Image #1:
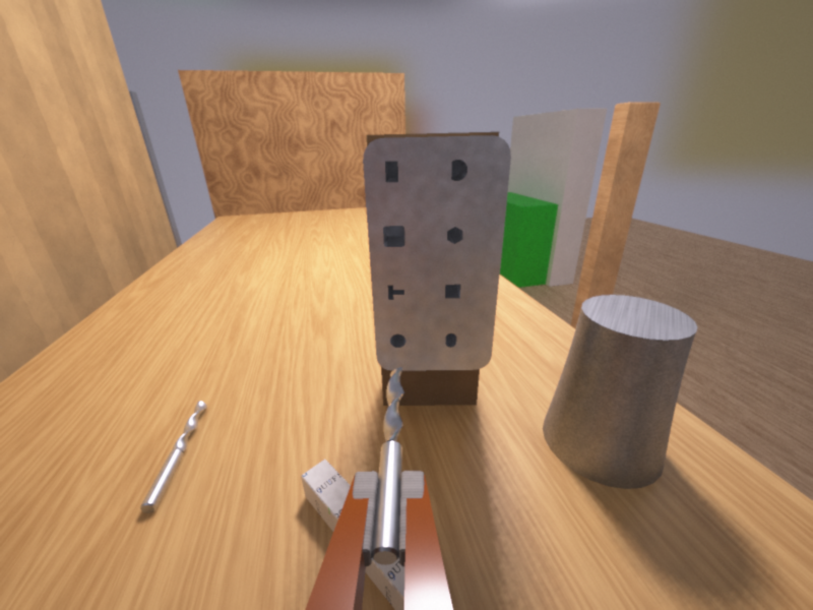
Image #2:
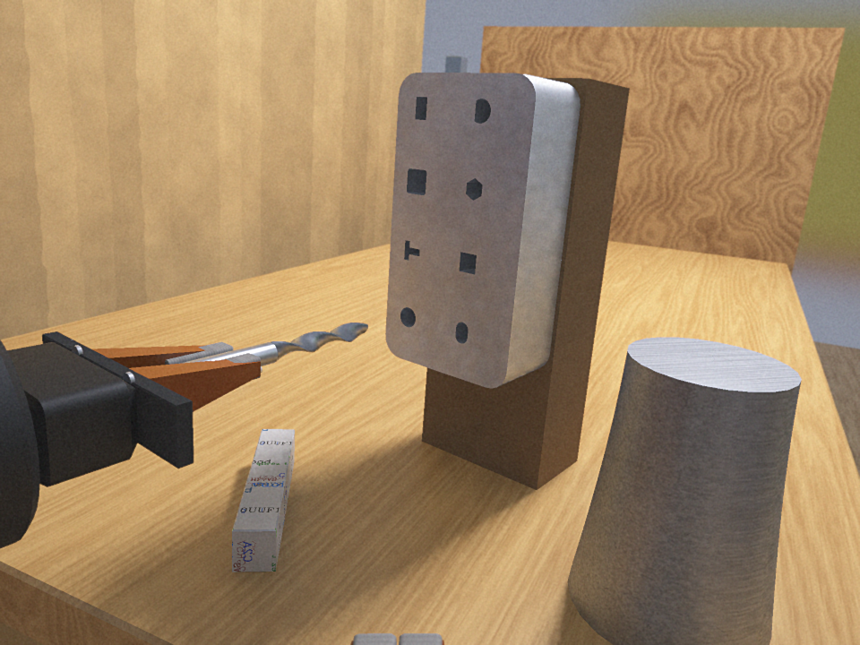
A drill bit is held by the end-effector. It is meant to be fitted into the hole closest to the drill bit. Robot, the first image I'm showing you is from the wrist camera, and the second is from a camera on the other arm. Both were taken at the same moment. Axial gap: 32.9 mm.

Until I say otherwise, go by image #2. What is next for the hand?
It's lined up and straight, so guide it straight in.
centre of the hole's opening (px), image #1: (398, 341)
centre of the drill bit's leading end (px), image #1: (396, 372)
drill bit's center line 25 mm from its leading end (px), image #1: (394, 402)
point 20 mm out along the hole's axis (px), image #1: (396, 358)
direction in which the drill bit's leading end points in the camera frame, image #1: [0.01, -0.43, 0.90]
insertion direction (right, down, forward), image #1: [0.01, -0.43, 0.90]
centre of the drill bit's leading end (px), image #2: (362, 329)
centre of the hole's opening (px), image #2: (407, 317)
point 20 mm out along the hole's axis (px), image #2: (380, 324)
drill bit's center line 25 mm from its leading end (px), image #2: (322, 339)
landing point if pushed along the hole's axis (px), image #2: (408, 317)
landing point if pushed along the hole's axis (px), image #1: (398, 341)
